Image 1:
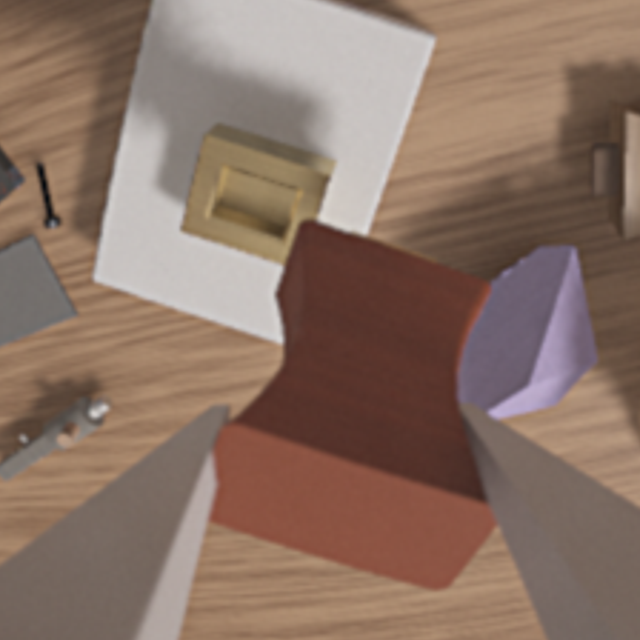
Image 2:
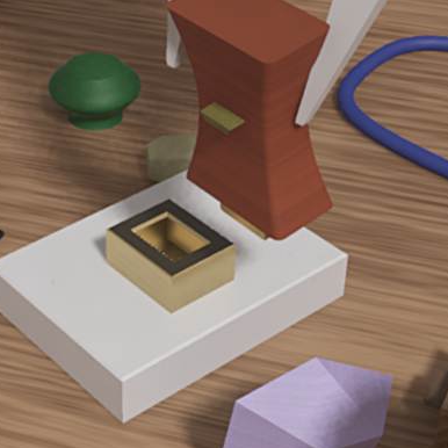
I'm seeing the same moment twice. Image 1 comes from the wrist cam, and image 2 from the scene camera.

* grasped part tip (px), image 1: (384, 268)
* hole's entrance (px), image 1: (252, 204)
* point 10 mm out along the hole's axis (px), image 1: (243, 218)
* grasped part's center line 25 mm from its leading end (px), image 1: (373, 339)
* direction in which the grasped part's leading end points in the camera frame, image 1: [0.16, -0.54, 0.83]
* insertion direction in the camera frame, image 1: [0.12, -0.42, 0.90]
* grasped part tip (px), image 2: (259, 215)
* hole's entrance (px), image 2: (170, 236)
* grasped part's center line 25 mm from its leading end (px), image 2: (254, 147)
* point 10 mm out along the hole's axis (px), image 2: (170, 209)
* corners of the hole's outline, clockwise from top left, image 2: (134, 229), (166, 214), (206, 242), (174, 258)
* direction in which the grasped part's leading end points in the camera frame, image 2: [0.14, 0.74, 0.66]
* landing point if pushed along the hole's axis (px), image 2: (254, 281)
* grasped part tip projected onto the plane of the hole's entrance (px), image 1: (388, 229)

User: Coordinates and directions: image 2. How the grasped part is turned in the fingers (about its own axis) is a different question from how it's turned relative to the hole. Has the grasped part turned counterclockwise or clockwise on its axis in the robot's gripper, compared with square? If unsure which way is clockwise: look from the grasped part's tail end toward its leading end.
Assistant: clockwise

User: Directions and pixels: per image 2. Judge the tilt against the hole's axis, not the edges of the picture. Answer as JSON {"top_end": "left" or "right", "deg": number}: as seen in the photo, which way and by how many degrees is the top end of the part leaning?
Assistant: {"top_end": "left", "deg": 6}

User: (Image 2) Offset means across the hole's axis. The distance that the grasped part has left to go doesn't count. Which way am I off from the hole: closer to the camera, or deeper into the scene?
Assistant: Closer to the camera.

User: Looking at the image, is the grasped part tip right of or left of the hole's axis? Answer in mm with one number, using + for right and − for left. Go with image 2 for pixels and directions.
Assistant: +25.9

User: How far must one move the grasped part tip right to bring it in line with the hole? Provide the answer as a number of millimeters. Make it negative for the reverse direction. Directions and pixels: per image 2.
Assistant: -25.9

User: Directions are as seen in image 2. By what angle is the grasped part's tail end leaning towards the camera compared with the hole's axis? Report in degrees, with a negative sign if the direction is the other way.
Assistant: +6
